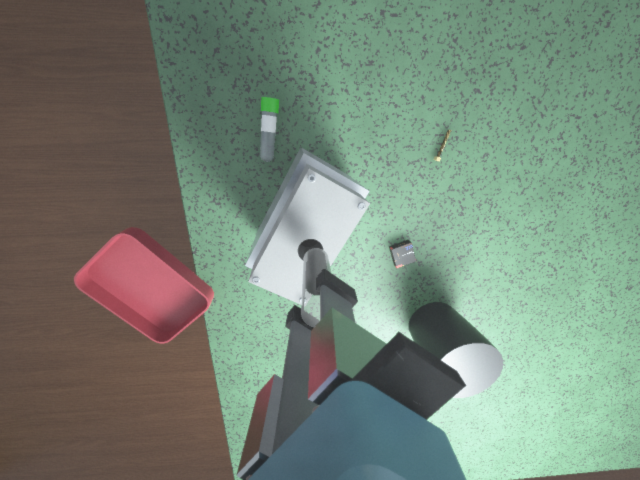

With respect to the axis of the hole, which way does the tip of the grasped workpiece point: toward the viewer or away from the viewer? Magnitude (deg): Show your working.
If it were straight, the grasped workpiece would be seen about 25° from end-on
It's seen about 21° from end-on
Its rear end leans 25 - 21 = 4° toward the viewer, so its tip points away from the viewer
Answer: away, 4 degrees
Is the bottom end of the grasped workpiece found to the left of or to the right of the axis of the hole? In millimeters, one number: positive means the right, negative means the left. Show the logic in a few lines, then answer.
Tip at (316, 259), hole at (310, 250)
Gap along the axis ≈ 12.3 mm
Pushed straight in, it lands at (315, 253)
Its miss has a component of 3.9 px to the right
Scale that way ≈ 1.12 px/mm
Offset = 3.9 / 1.12 = 3.5 mm
Answer: 3.5
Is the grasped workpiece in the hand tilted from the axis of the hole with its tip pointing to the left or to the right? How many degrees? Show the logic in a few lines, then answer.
Tip at (316, 259)
50 mm back along its center line: (317, 285)
If it were straight, that would be at (321, 289)
The difference has a component of 3.0 px to the left
At about 1.44 px/mm, that's 3.0 / 1.44 = 2.1 mm
Its rear end leans asin(2.1 / 50) = 2° that way, so its tip points to the right
Answer: right, 2 degrees
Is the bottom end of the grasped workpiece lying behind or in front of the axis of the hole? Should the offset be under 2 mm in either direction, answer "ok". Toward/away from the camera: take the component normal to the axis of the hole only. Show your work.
Tip at (316, 259), hole at (310, 250)
Gap along the axis ≈ 12.3 mm
Pushed straight in, it lands at (315, 253)
Its miss has a component of 3.7 px away from the viewer
Scale that way ≈ 1.02 px/mm
Offset = 3.7 / 1.02 = 3.6 mm
Answer: behind
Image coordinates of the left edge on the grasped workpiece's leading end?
(304, 261)
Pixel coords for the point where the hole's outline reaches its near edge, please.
(308, 239)
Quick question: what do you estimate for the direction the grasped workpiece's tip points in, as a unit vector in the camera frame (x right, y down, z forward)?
[-0.02, -0.31, 0.95]
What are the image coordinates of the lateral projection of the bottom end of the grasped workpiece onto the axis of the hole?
(311, 256)
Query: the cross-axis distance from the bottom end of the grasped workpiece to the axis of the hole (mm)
5.0 mm
